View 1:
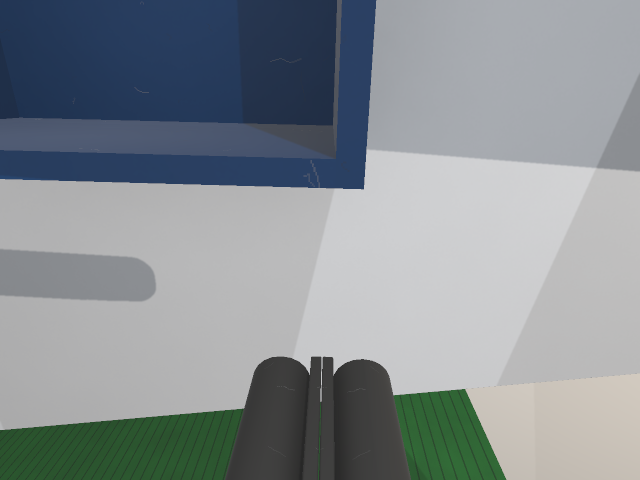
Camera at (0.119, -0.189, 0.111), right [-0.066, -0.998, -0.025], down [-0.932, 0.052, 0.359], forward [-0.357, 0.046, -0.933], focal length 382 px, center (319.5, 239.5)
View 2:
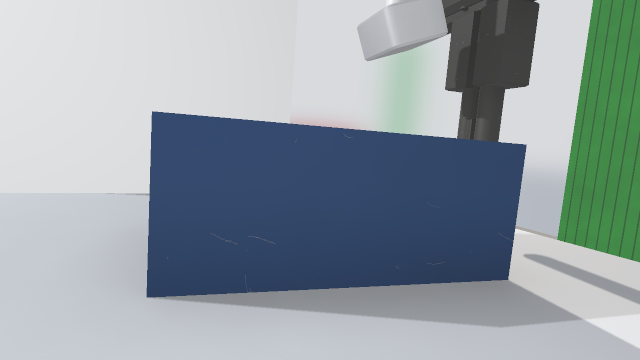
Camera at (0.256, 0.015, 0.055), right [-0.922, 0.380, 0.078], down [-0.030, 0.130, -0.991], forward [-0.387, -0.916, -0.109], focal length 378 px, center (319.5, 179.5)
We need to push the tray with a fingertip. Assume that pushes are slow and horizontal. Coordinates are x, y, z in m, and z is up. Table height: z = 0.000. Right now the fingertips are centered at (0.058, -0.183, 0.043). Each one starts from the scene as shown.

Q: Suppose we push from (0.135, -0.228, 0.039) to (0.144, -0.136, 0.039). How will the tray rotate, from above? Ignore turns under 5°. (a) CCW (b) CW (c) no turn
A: b

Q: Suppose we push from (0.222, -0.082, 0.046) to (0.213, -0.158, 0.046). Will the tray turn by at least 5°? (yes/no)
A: yes

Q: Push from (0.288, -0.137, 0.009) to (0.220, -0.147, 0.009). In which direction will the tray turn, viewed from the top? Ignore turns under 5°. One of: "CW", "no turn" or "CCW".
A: no turn

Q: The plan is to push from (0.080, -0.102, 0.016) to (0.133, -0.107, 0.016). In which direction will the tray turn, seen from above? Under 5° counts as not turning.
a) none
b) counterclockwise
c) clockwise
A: c

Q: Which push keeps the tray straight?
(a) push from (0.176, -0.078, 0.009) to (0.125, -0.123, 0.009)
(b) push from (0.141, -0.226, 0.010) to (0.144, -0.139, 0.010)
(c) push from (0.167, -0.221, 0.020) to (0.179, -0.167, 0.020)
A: (c)

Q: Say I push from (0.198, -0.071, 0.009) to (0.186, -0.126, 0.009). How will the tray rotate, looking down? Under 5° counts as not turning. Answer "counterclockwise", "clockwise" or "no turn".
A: no turn

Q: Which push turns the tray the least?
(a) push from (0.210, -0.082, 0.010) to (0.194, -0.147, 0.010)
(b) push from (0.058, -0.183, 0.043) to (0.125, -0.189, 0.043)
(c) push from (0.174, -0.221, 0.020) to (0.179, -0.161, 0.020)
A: (c)
